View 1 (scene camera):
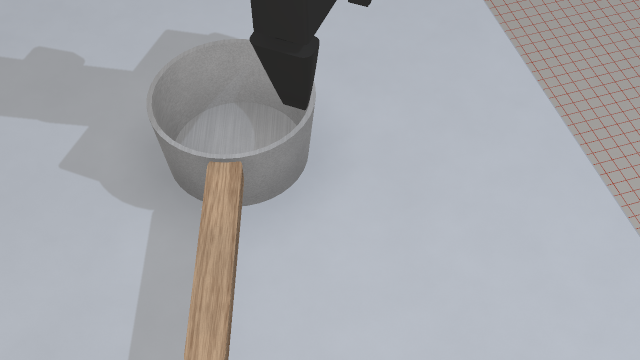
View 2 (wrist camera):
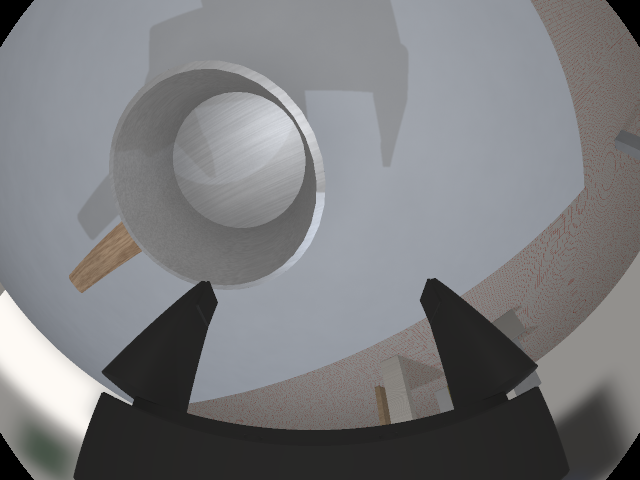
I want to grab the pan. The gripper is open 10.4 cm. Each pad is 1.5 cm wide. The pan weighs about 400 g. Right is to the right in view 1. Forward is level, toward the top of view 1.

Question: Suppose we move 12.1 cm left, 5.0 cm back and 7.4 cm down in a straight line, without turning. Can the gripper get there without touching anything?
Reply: No
